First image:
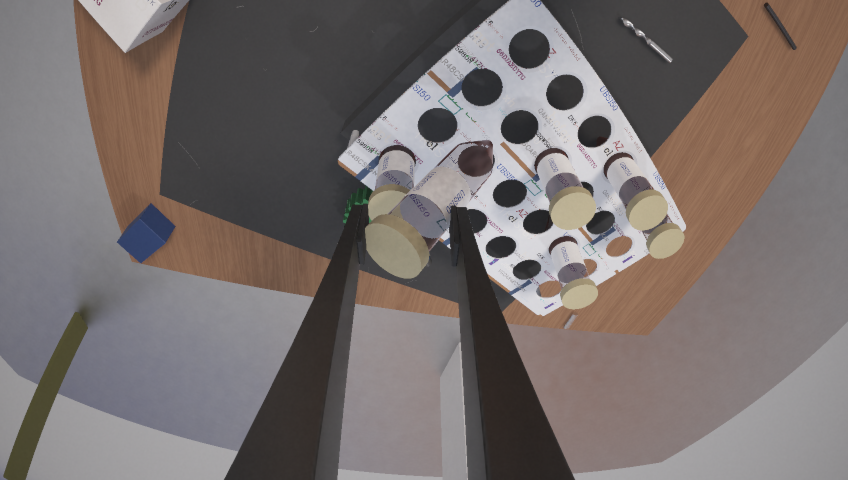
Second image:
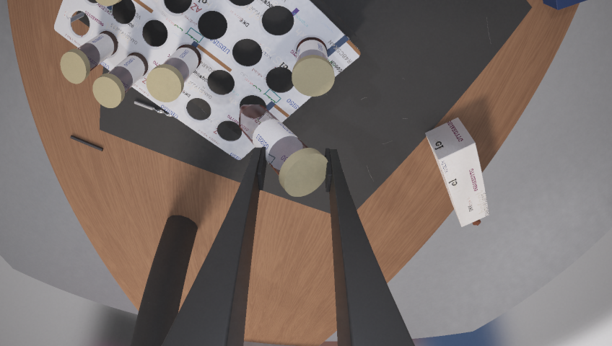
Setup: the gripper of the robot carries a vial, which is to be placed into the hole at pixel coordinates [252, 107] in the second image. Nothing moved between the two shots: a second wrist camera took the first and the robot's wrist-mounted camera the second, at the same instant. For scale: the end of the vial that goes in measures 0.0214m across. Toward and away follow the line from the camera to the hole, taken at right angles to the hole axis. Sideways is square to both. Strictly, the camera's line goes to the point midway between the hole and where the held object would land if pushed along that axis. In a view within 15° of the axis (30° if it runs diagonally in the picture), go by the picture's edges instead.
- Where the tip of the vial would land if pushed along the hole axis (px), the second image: (250, 88)
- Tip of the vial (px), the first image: (488, 144)
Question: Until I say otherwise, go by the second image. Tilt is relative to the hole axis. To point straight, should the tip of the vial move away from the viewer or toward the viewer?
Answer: toward
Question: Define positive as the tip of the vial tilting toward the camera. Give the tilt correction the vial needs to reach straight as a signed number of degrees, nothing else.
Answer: 15
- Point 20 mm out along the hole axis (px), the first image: (487, 102)
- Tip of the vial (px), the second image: (243, 108)
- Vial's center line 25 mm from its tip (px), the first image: (466, 168)
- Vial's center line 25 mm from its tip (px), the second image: (257, 123)
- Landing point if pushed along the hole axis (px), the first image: (480, 117)
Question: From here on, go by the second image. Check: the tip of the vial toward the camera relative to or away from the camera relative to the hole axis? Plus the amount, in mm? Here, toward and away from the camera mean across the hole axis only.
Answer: 17 mm toward
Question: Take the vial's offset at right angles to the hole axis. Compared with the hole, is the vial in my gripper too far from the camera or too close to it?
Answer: It's too close to the camera.
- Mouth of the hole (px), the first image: (482, 88)
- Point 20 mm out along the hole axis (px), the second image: (249, 120)
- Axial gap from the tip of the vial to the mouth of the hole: 32 mm
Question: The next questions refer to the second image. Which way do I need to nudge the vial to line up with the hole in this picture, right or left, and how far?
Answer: Right, 7 mm
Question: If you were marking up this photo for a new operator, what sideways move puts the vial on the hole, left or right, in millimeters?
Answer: Right, 7 mm
